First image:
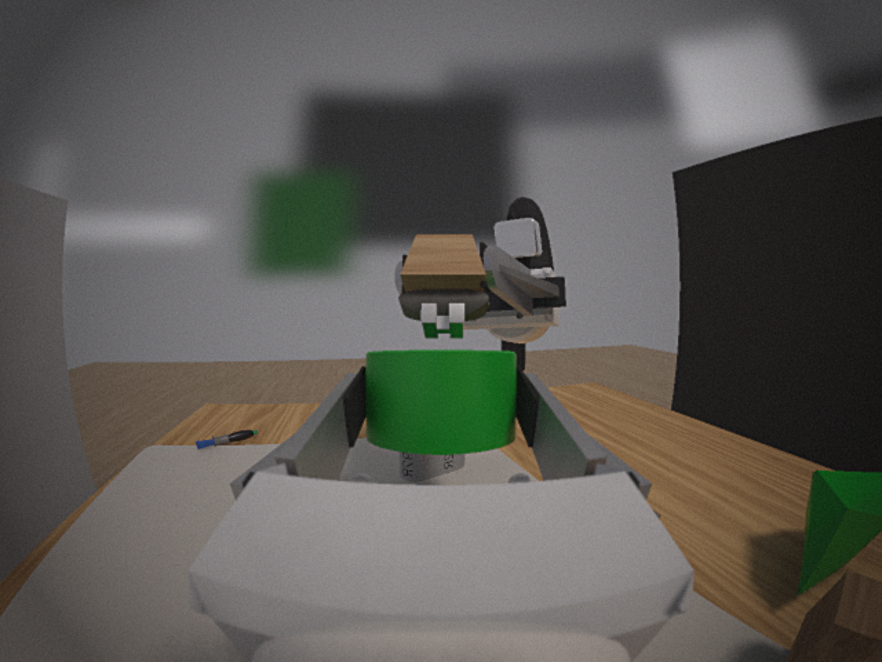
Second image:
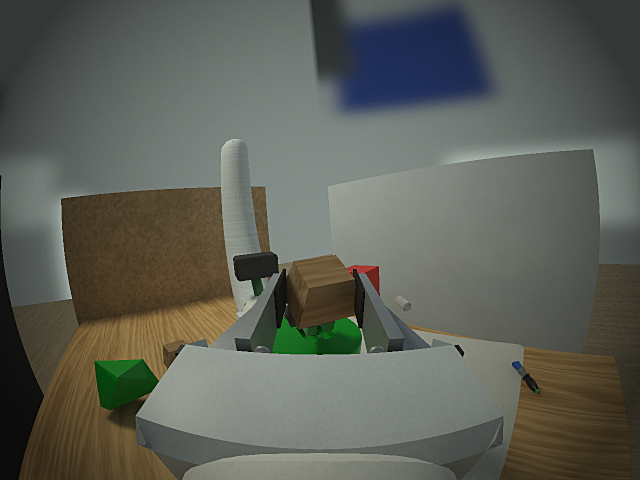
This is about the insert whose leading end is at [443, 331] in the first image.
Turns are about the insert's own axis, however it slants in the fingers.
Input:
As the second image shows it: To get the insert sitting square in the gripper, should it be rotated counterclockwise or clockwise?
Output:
clockwise

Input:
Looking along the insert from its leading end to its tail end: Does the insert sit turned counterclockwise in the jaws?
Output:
no

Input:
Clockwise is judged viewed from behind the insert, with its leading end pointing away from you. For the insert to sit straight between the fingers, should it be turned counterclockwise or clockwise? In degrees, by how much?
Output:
clockwise, 23°

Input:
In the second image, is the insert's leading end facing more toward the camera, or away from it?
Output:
away
